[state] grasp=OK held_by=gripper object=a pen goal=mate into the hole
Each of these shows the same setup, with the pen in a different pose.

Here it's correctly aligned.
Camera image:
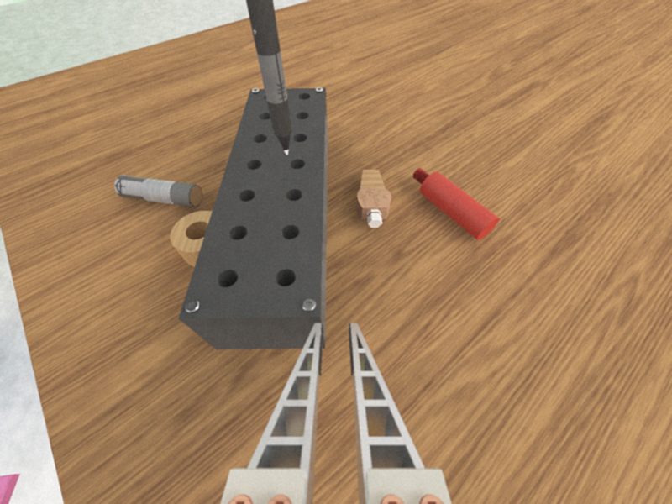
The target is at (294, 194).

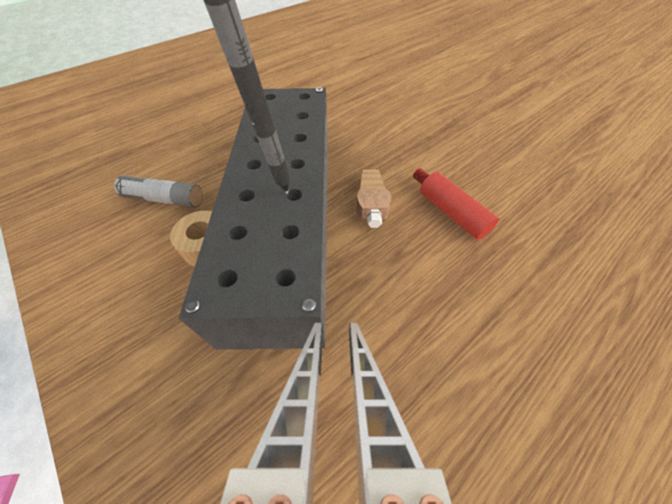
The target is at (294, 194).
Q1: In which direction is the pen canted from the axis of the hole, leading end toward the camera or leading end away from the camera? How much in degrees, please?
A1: 9° away
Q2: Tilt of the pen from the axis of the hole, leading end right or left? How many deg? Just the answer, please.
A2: 5° right
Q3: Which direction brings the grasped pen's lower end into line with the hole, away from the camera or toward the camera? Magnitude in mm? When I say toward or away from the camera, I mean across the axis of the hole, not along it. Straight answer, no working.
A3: 2.2 mm toward
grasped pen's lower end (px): (287, 193)
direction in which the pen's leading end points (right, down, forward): [0.06, 0.42, 0.91]

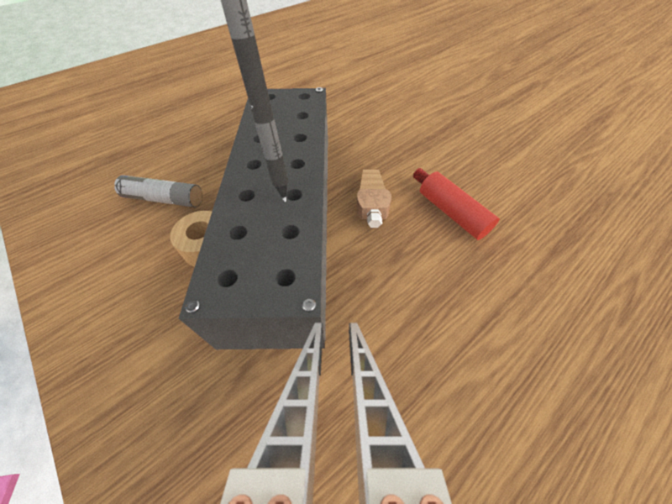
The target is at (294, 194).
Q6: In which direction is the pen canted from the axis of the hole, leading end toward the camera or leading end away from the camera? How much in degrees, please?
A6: 9° toward
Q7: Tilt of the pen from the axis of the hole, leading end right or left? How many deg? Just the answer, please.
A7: 2° right
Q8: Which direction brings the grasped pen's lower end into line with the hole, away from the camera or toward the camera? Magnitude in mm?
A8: 5.1 mm away
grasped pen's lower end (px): (285, 201)
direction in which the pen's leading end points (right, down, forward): [0.08, 0.68, 0.73]

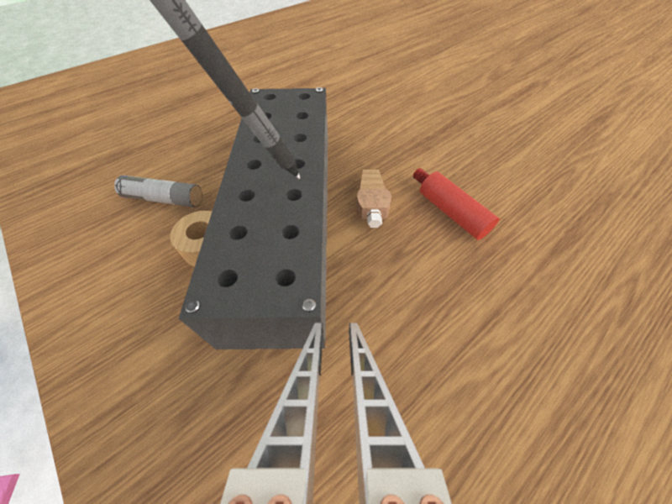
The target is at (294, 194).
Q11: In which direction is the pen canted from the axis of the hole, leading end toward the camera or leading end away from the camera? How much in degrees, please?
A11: 3° away
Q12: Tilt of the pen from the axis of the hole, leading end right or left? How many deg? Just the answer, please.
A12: 22° right
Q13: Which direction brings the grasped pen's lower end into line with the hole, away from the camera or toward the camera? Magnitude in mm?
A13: 0.0 mm
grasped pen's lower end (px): (299, 178)
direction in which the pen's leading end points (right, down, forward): [0.36, 0.42, 0.83]

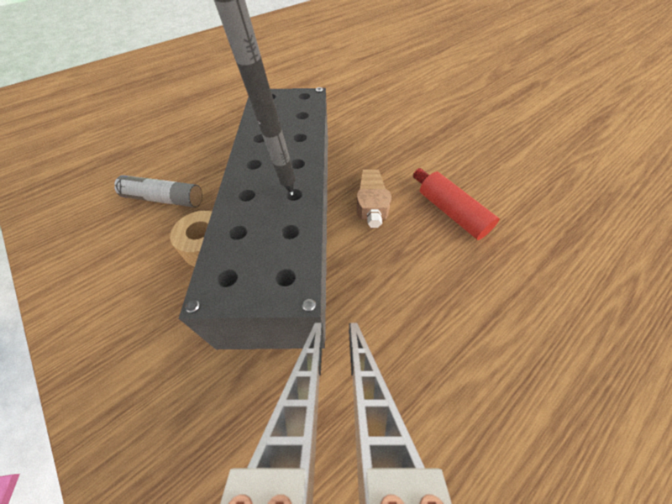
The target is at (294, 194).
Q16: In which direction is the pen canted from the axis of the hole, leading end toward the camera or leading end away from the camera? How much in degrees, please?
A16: 8° away
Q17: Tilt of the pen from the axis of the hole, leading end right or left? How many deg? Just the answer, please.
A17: 5° right
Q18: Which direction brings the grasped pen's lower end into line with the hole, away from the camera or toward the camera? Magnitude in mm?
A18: 0.6 mm toward
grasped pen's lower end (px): (291, 194)
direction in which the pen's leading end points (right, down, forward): [0.06, 0.44, 0.90]

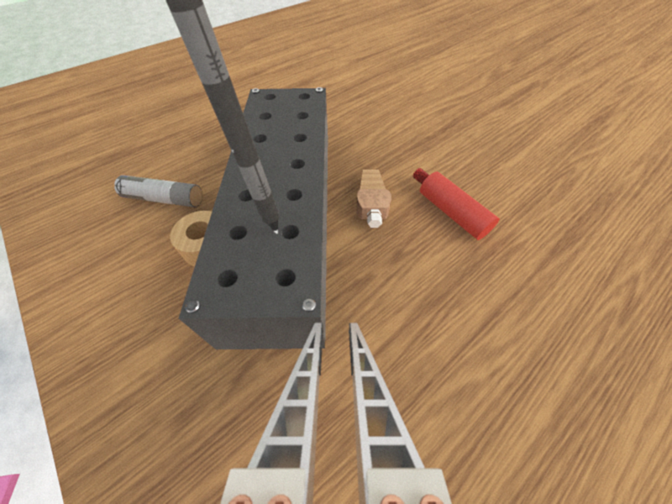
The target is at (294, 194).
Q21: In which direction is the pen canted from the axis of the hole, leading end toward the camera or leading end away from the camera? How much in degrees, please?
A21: 2° toward
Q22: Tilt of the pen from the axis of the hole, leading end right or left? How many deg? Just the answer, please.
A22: 4° right
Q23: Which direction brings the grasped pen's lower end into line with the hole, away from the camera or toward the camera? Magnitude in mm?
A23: 26.9 mm away
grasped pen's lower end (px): (276, 233)
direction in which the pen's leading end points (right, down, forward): [0.09, 0.58, 0.81]

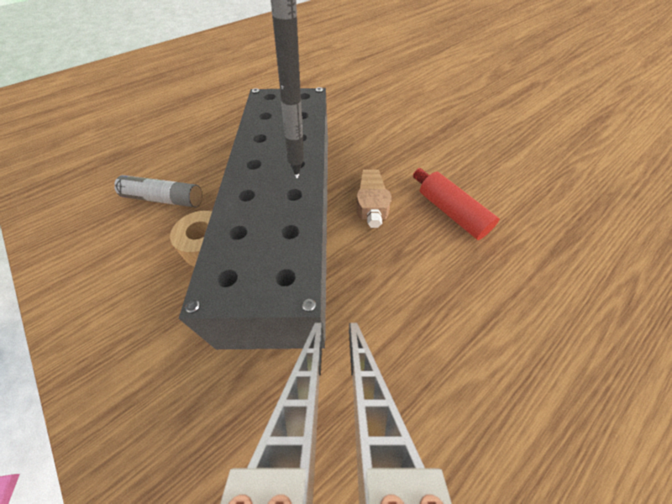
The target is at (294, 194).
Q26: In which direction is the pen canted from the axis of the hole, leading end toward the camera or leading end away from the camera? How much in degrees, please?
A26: 2° away
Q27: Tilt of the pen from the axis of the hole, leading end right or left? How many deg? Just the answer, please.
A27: 3° left
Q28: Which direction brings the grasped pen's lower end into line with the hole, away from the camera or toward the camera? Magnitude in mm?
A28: 7.4 mm toward
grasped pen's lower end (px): (296, 177)
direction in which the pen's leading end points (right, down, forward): [-0.05, 0.55, 0.83]
